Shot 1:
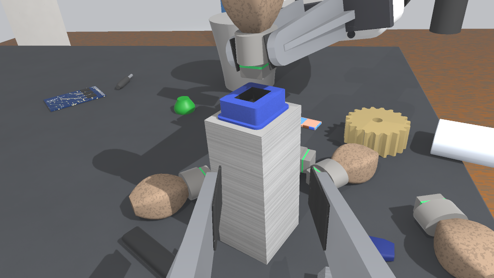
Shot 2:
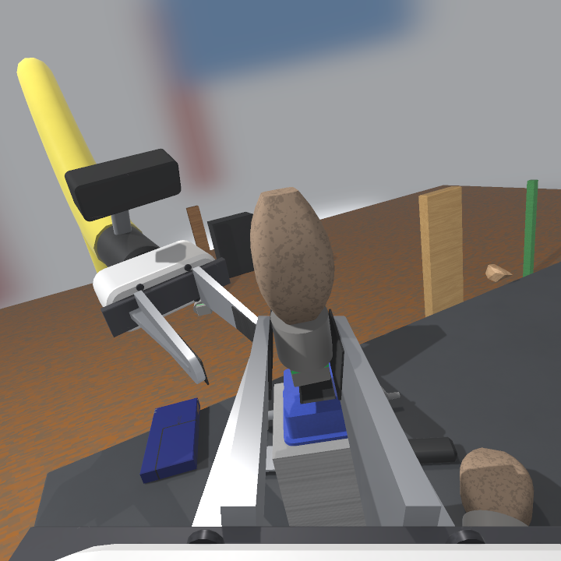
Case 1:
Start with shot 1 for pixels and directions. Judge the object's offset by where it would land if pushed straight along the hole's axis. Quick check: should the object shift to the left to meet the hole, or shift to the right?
It should shift to the left.
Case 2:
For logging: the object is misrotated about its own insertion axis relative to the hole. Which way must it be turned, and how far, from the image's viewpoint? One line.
clockwise 7 degrees
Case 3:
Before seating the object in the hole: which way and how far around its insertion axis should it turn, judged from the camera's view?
clockwise 7°
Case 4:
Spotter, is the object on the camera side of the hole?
No
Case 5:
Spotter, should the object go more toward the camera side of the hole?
Yes
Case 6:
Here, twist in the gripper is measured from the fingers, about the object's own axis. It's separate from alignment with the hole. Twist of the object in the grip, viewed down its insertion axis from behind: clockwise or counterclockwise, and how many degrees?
Counterclockwise 7°
